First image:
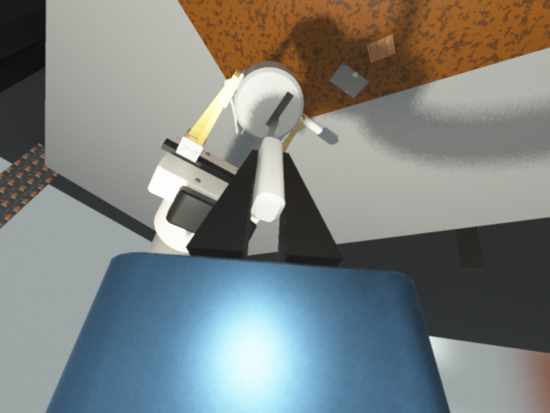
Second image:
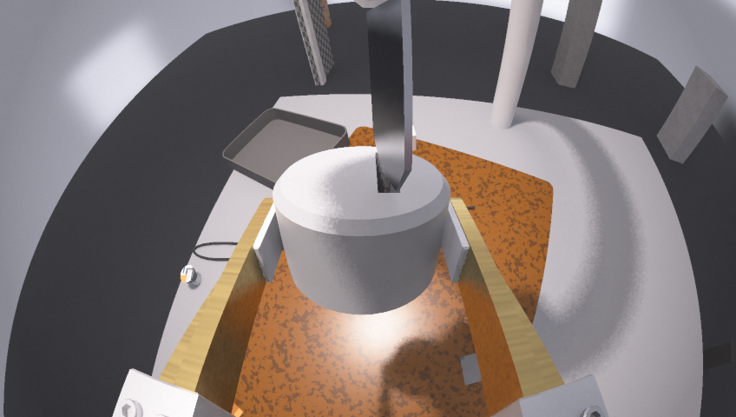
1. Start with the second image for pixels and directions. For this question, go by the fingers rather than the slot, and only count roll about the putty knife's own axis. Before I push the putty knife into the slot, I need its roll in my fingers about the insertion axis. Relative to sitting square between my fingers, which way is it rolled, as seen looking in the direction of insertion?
Clockwise
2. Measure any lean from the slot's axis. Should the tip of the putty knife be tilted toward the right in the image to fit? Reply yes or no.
no
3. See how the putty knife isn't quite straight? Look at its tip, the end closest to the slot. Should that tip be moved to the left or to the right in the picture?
Left
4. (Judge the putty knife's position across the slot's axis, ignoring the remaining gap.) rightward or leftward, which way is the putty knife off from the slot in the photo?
rightward
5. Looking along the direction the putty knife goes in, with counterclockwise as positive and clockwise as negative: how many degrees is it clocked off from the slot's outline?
14°
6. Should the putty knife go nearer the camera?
No
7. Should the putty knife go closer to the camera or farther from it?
Farther
